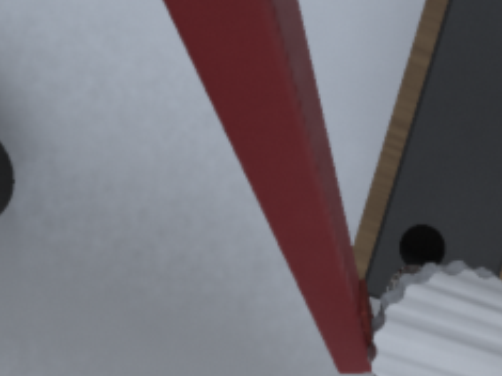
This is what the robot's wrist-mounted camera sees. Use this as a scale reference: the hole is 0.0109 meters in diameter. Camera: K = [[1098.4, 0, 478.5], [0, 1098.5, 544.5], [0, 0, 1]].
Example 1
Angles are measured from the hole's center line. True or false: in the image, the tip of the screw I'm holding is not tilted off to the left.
False
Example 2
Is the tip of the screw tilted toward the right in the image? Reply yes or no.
no
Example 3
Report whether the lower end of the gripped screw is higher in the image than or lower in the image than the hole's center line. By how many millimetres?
Lower, 1.8 mm
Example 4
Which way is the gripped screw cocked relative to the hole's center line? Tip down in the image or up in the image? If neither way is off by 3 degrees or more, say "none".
none
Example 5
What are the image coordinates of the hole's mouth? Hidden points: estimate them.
(422, 248)
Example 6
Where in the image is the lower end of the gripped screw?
(413, 291)
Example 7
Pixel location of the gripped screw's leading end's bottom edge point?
(413, 317)
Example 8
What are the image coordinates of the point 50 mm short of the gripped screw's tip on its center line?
(448, 342)
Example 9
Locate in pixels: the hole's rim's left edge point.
(399, 248)
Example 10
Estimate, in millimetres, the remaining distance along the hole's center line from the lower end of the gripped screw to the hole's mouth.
Hard to tell when looking along the axis: about 44 to 72 mm. A look from the side would help.
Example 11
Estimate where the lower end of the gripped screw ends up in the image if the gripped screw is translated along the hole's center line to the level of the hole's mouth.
(419, 256)
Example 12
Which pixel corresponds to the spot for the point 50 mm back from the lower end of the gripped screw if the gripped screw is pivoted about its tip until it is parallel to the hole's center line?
(403, 343)
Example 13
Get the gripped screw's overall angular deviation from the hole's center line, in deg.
7.4 degrees
